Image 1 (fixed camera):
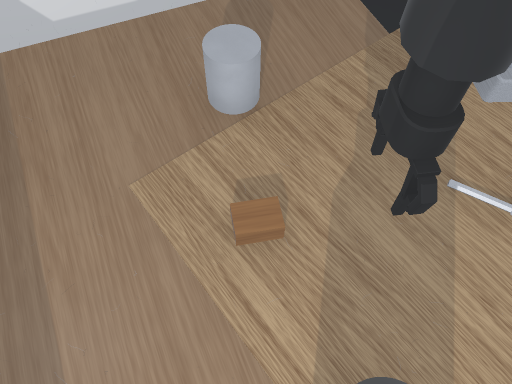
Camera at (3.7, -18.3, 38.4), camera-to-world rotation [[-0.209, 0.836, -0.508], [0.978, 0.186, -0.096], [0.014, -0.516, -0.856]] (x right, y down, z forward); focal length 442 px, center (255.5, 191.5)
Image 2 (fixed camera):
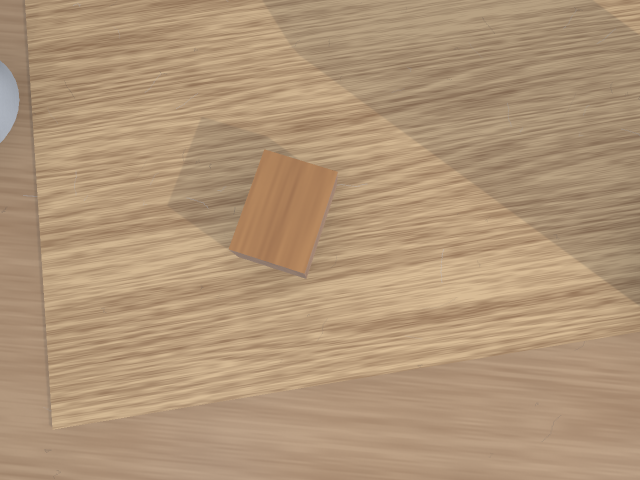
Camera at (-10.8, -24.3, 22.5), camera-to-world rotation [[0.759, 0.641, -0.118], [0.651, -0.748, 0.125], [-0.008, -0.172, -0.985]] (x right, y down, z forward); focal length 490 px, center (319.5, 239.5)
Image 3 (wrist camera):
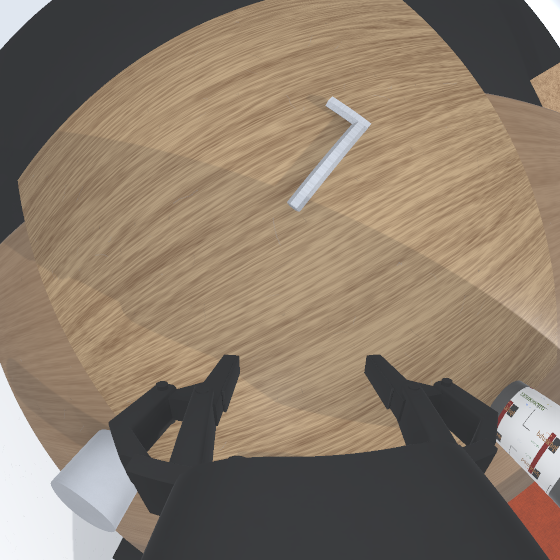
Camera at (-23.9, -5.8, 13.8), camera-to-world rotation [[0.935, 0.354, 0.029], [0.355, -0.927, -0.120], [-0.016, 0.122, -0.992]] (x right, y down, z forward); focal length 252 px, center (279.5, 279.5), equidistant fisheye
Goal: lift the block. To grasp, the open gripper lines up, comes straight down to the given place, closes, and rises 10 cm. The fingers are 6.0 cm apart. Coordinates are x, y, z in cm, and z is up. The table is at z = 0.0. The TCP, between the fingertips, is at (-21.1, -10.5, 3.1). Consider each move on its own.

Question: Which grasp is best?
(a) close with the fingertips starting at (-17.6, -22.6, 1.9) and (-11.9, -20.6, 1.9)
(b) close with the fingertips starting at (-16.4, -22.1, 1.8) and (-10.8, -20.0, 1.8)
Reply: (a)
